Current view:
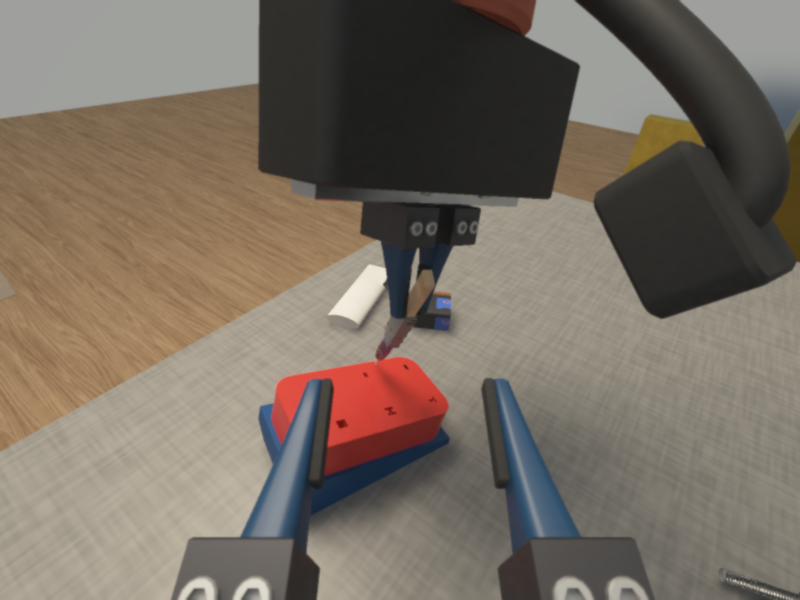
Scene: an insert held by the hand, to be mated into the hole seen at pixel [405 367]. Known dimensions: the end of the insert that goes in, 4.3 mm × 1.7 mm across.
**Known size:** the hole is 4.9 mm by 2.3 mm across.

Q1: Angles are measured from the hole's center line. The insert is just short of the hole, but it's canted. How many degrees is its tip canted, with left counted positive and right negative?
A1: +7°
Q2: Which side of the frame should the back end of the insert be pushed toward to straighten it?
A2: Left
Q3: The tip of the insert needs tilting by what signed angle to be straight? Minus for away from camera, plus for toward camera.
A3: +29°
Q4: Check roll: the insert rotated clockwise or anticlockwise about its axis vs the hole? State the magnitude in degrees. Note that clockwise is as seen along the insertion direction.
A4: Hard to tell from this view: somewhere between 42° clockwise and 15° anticlockwise. I'd look again from closer, or from another side.
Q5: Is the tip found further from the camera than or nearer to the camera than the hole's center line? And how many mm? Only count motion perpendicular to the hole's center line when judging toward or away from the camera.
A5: nearer, 9.5 mm
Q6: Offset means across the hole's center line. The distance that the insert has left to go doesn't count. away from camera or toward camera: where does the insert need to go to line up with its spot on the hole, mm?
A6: away from camera, 9.5 mm
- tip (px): (376, 362)
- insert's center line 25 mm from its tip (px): (385, 347)
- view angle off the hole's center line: 53°
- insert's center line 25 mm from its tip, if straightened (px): (386, 329)
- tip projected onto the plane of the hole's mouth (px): (374, 366)
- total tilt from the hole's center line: 30°
